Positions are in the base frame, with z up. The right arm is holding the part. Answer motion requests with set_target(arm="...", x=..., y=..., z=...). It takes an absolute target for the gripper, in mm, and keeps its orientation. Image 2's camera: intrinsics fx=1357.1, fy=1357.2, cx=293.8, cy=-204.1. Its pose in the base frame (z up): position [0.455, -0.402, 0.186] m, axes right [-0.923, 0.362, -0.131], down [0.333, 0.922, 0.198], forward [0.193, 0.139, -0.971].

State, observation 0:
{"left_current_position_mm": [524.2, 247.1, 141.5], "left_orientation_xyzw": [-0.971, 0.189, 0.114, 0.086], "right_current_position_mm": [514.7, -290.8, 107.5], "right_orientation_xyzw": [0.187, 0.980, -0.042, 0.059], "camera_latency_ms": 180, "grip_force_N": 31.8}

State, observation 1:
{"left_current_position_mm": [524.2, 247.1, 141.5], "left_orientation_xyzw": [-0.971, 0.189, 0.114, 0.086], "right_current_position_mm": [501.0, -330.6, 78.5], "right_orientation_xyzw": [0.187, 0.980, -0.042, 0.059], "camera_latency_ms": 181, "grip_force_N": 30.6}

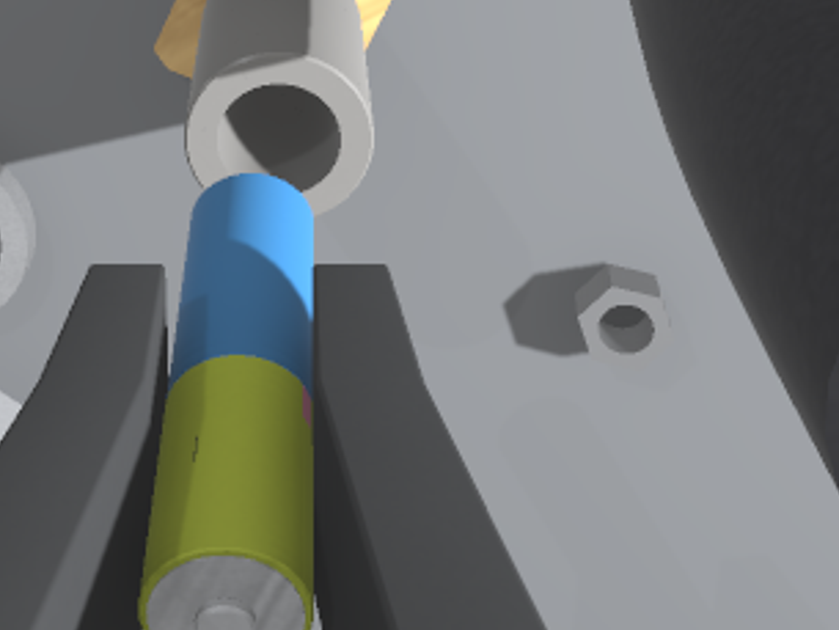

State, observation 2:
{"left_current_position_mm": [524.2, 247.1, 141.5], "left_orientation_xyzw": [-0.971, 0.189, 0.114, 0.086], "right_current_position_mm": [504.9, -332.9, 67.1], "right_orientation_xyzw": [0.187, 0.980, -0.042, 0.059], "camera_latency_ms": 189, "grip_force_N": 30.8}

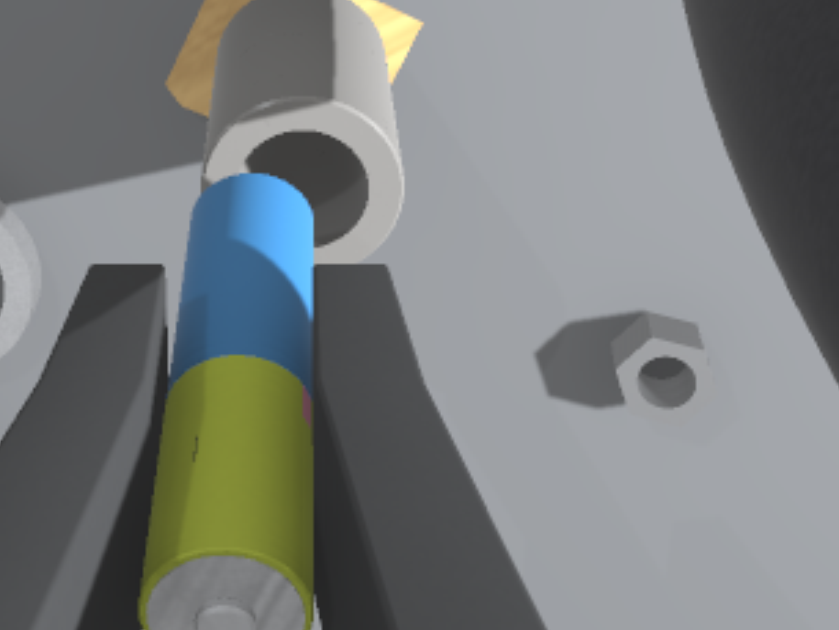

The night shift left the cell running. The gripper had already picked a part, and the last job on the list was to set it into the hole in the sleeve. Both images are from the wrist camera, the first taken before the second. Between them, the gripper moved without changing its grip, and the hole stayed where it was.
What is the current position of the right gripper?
[504.9, -332.9, 67.1]
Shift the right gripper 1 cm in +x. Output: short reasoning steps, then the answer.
Now at [504.9, -332.9, 67.1]
Move by [10.0, 0.0, 0.0]
x: 504.9 + 10.0 = 514.9
y: -332.9 + 0.0 = -332.9
z: 67.1 + 0.0 = 67.1
Answer: set_target(arm="right", x=514.9, y=-332.9, z=67.1)
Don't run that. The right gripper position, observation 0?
[514.7, -290.8, 107.5]
